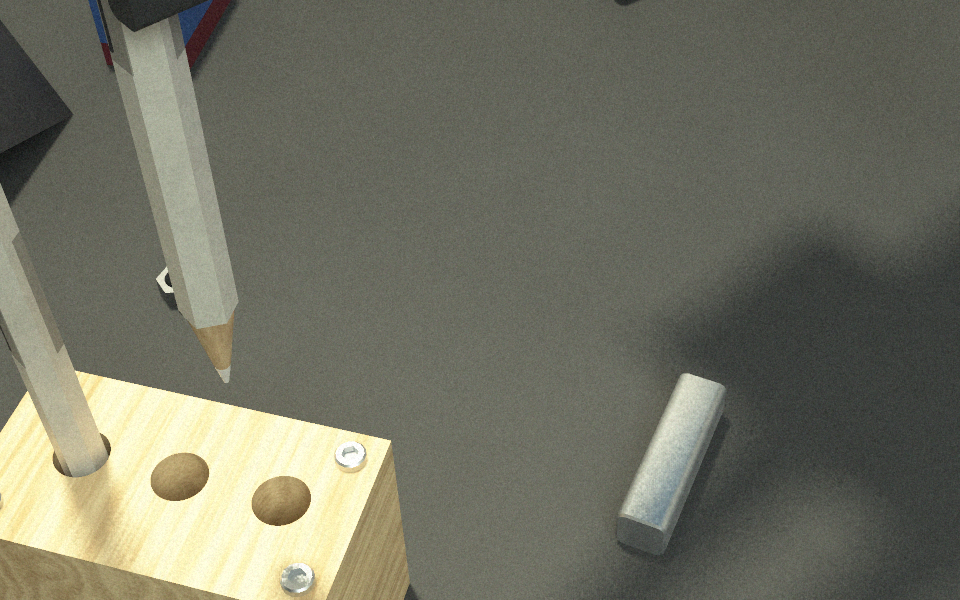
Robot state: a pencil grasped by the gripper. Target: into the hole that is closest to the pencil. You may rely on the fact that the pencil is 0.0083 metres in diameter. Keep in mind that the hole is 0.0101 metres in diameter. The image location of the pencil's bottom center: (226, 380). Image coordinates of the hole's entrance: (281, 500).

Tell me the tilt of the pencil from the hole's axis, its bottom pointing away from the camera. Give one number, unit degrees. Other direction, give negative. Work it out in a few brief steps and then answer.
If it were straight, the pencil would be seen about 40° from end-on
It's seen about 38° from end-on
Its rear end leans 40 - 38 = 2° towards the camera, so its bottom points away from the camera
Answer: +2

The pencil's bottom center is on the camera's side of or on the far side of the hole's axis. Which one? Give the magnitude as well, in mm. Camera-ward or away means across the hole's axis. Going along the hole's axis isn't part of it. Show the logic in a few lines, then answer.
Bottom at (226, 380), hole at (281, 500)
Gap along the axis ≈ 35.9 mm
Pushed straight in, it lands at (262, 514)
Its miss has a component of 8.6 px towards the camera
Scale that way ≈ 4.88 px/mm
Offset = 8.6 / 4.88 = 1.8 mm
Answer: camera's side, 1.8 mm

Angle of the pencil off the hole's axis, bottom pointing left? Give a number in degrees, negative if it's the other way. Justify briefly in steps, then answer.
Bottom at (226, 380)
50 mm back along its center line: (166, 130)
If it were straight, that would be at (157, 122)
The difference has a component of 7.5 px right
At about 8.42 px/mm, that's 7.5 / 8.42 = 0.9 mm
Its rear end leans asin(0.9 / 50) = 1° that way, so its bottom points left
Answer: +1

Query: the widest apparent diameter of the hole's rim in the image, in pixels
61 px

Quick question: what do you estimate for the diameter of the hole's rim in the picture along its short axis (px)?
49 px

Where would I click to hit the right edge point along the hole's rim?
(310, 492)

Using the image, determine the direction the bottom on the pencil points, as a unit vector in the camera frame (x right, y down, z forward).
[0.00, 0.65, 0.76]

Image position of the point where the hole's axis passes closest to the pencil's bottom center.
(248, 366)
